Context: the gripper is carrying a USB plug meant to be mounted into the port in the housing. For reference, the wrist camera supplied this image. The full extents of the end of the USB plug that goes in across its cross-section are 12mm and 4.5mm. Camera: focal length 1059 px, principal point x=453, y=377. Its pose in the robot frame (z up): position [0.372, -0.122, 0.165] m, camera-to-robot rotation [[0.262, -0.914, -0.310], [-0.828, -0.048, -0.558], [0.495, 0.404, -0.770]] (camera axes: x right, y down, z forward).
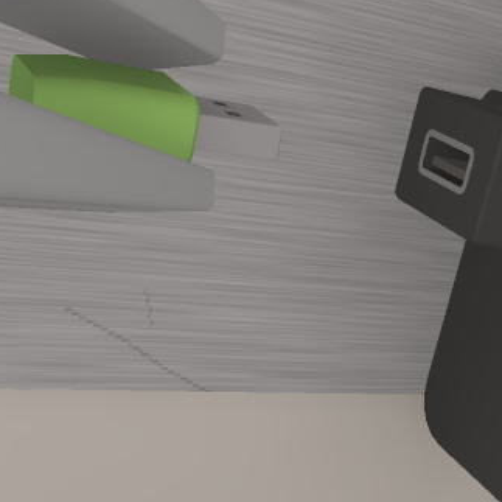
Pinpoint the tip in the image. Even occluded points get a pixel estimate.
x=264, y=132

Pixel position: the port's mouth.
x=445, y=161

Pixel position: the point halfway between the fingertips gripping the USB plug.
x=167, y=120

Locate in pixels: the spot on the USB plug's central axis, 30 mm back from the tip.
x=26, y=95

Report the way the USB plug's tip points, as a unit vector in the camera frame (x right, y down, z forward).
[0.83, 0.02, 0.55]

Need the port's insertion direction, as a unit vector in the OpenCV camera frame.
[0.83, 0.05, 0.56]

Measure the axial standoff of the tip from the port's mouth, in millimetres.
29.7 mm

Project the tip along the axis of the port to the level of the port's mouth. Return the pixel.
x=449, y=167

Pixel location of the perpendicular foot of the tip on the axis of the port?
x=261, y=125

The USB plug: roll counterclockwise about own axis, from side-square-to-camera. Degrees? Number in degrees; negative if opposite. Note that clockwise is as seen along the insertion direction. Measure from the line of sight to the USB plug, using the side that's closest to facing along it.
-12

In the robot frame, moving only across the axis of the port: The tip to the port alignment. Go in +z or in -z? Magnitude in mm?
-z, 1.5 mm

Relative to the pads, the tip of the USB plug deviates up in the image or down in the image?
Up

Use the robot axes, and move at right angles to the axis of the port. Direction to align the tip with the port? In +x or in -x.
+x

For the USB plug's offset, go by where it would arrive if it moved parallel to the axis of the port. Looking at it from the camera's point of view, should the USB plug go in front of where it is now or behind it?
behind

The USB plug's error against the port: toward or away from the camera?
Toward

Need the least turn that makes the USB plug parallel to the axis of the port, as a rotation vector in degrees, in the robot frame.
[0, 0, -2]

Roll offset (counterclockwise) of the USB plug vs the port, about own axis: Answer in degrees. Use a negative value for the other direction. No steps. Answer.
-2

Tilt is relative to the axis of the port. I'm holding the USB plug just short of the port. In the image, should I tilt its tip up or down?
Down

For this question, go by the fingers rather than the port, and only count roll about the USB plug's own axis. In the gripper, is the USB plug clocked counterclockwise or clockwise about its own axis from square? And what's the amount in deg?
Clockwise, 25 degrees

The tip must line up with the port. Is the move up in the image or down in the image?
Up

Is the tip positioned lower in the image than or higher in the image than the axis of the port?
Lower
